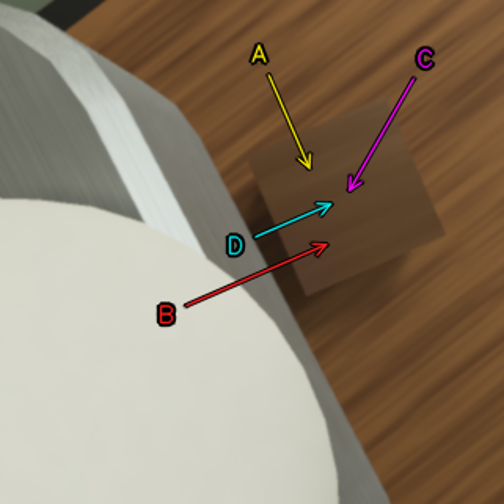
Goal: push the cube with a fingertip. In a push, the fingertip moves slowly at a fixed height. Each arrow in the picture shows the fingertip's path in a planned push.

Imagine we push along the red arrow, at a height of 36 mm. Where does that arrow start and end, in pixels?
From (185, 305) to (326, 244)

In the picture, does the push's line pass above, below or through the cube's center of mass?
Below it

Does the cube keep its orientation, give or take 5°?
No.
